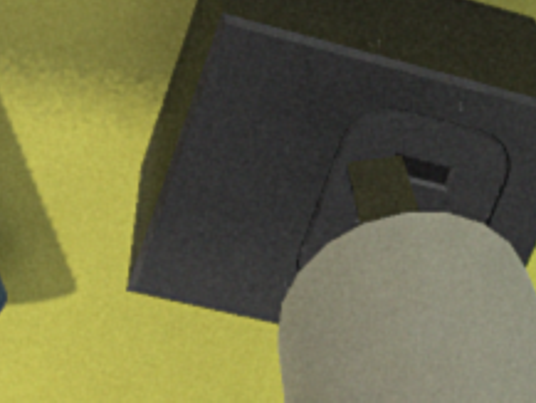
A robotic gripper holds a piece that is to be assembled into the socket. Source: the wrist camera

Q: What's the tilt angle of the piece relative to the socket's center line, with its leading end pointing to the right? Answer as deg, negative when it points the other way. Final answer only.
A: -2
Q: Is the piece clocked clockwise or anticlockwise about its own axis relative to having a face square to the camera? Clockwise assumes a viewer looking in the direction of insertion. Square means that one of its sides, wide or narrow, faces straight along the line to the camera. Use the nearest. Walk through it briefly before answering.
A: Across its leading end, its midline runs from (347, 211) to (401, 205)
Square to the camera, that would run from (348, 216) to (400, 200)
So it's rolled about 11° clockwise
Final answer: clockwise
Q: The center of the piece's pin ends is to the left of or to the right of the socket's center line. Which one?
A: left
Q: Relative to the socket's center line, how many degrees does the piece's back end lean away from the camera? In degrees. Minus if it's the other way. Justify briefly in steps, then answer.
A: If it were straight, the piece would be seen about 34° from end-on
It's seen about 39° from end-on
Its back end leans 39 - 34 = 5° further from the camera, so its leading end points nearer to the camera
Final answer: 5
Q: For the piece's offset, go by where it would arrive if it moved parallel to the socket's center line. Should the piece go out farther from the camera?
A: Yes
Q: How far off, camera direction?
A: 7.9 mm too close to the camera.
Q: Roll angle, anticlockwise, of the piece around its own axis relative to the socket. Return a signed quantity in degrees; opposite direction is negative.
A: 21
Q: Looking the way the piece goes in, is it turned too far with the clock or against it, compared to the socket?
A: Against it
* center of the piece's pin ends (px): (374, 208)
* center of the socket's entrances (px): (403, 215)
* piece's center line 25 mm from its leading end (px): (419, 375)
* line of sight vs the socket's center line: 35°
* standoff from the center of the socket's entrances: 8.7 mm
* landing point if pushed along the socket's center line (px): (365, 167)
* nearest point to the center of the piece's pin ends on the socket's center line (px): (414, 258)
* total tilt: 6°
